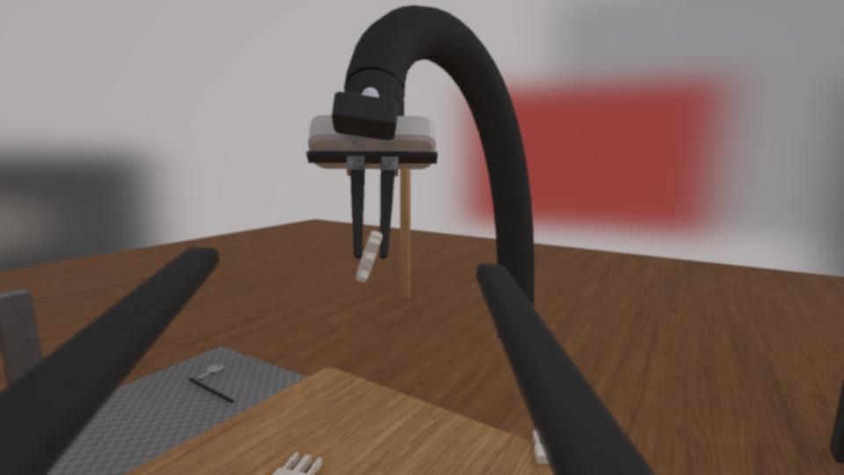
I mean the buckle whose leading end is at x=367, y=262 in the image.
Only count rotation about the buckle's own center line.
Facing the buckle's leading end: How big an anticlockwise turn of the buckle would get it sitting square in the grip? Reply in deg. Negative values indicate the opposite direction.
19.8
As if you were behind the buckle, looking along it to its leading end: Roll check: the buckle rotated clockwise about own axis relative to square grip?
no
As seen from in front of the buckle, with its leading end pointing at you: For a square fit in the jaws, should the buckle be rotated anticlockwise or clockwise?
anticlockwise
